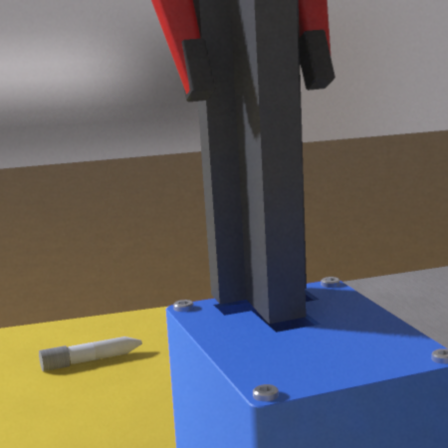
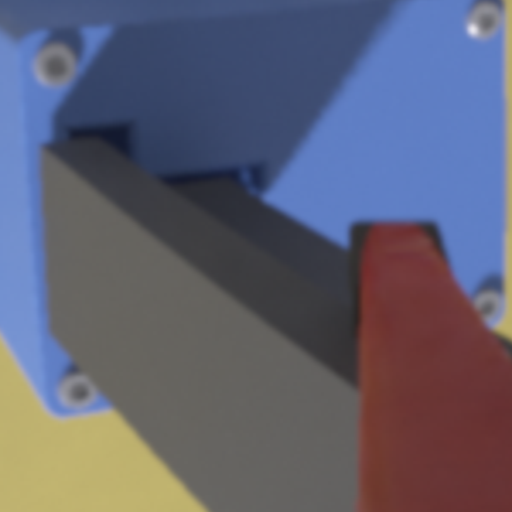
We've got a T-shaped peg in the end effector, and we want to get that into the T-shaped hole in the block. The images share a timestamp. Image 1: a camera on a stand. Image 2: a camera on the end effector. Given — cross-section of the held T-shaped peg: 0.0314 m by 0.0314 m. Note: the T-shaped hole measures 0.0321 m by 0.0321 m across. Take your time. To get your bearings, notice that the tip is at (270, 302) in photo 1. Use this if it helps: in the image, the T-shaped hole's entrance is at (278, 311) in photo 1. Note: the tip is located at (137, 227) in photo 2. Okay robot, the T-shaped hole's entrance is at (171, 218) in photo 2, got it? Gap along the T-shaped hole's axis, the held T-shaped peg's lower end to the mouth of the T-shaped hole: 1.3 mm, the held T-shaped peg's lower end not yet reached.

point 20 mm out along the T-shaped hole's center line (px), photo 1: (276, 253)
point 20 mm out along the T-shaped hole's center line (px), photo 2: (218, 255)
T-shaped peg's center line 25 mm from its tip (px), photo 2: (204, 280)
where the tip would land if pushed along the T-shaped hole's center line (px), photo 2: (135, 225)
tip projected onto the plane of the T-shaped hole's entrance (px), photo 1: (270, 306)
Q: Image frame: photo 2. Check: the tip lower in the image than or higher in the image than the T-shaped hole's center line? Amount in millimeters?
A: lower, 0.6 mm
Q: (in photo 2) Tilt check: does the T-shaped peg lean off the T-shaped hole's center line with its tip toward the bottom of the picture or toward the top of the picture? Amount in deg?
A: up, 2°
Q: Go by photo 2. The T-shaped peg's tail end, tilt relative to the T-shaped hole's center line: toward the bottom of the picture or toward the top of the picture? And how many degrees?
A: down, 2°
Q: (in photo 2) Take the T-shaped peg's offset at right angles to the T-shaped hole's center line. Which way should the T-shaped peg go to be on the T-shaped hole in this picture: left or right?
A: right
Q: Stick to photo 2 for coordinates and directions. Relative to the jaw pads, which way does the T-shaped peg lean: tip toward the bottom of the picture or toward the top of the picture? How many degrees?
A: 0°
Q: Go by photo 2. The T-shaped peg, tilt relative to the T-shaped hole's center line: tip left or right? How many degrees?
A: left, 4°
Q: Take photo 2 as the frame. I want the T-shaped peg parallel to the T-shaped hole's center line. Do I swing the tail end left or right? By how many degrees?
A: left, 4°
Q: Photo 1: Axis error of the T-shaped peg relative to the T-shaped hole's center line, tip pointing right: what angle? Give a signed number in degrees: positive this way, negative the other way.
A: 0
